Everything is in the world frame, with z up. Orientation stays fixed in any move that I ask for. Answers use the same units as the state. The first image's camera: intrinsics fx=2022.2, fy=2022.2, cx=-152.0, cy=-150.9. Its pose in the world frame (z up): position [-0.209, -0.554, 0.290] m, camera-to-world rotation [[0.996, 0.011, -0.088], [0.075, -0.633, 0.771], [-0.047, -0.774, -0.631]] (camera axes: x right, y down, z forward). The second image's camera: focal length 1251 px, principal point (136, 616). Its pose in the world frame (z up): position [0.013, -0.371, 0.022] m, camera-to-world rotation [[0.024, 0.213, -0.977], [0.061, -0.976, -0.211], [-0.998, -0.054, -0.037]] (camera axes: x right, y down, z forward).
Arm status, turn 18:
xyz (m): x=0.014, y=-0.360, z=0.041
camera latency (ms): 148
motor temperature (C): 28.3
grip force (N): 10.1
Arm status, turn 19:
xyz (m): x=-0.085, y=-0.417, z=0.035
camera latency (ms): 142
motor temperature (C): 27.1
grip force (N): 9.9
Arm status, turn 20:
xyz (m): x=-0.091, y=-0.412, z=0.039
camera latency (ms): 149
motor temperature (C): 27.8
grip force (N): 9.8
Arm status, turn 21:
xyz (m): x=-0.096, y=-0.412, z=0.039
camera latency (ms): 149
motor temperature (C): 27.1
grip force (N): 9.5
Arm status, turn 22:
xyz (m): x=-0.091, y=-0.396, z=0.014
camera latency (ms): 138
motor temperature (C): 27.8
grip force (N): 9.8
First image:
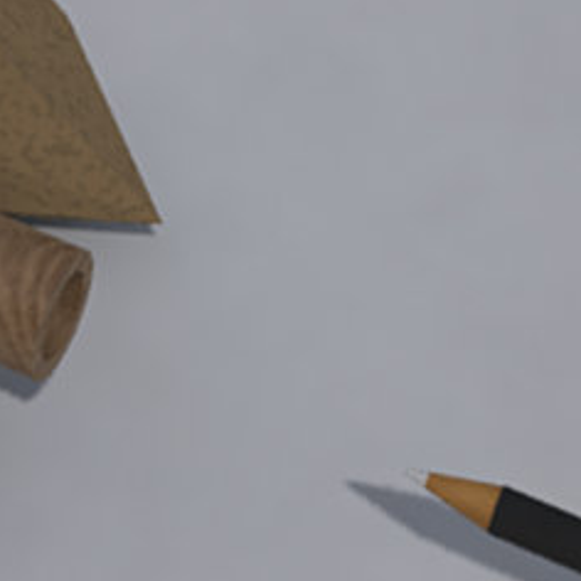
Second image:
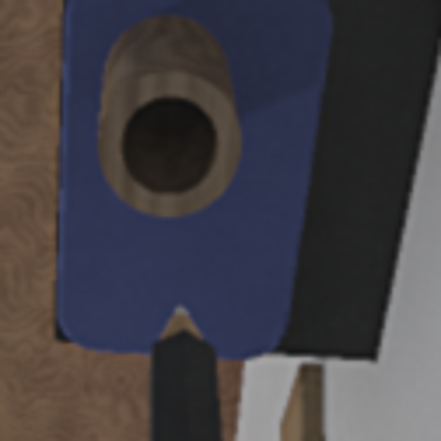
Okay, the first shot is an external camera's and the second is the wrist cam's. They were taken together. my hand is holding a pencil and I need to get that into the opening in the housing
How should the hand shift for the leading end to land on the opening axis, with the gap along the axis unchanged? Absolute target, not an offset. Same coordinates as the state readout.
x=-0.091, y=-0.395, z=0.014
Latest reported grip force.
9.8 N
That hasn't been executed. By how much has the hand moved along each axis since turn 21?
x=0.005, y=0.016, z=-0.025
